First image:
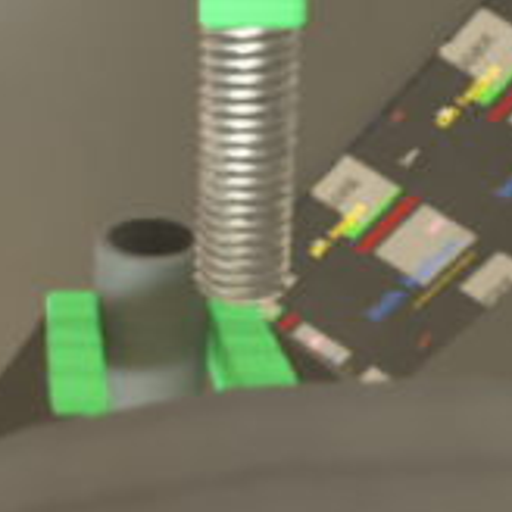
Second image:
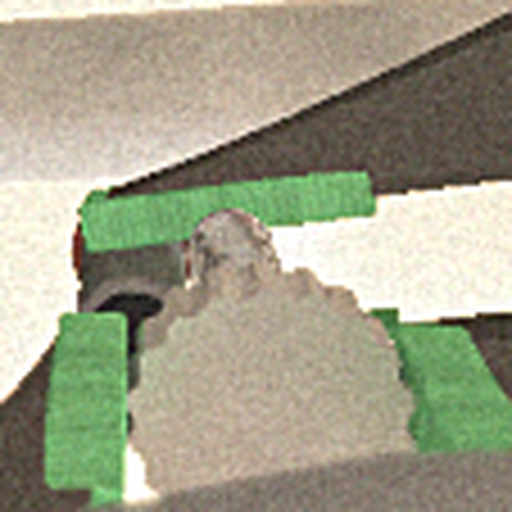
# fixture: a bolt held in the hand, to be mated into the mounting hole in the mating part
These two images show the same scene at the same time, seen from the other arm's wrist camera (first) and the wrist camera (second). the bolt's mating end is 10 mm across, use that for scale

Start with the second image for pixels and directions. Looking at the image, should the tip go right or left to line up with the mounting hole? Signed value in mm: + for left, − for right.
12
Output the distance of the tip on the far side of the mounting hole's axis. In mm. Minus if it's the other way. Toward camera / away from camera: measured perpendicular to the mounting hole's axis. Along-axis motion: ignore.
-10
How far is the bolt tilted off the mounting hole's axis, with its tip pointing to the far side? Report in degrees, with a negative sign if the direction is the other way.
0
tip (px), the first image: (240, 285)
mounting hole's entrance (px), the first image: (151, 236)
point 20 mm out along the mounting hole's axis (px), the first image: (151, 84)
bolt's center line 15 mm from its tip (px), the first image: (245, 161)
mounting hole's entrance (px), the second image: (133, 333)
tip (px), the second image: (230, 247)
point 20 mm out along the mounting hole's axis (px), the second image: (133, 405)
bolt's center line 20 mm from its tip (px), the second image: (243, 309)
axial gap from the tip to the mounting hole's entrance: 0 mm
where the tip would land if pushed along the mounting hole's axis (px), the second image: (230, 247)
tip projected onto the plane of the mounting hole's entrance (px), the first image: (240, 287)
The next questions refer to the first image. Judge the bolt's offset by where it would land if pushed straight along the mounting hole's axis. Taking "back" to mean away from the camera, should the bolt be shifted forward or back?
back
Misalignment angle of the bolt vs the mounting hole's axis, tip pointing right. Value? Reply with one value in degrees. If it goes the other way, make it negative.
0
